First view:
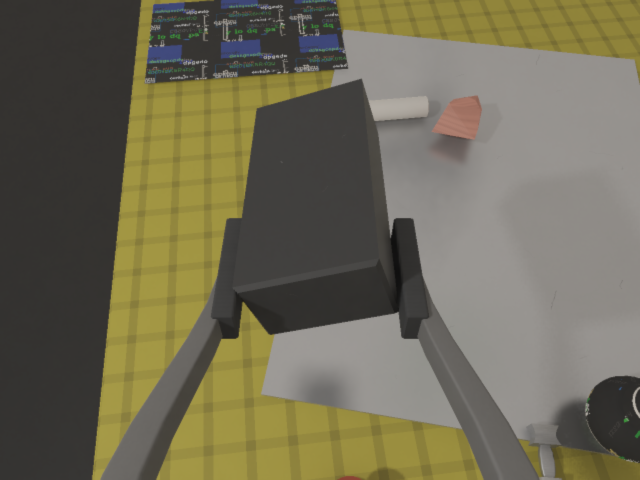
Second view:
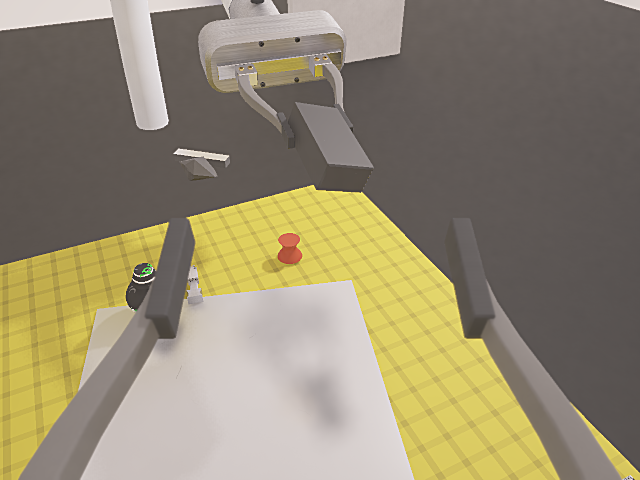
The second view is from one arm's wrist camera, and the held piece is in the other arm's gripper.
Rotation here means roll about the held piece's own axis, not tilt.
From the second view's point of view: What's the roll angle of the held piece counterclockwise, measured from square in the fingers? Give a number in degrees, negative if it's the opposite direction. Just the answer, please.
-18

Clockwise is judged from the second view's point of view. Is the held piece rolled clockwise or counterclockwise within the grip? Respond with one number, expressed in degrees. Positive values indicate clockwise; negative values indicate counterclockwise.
18
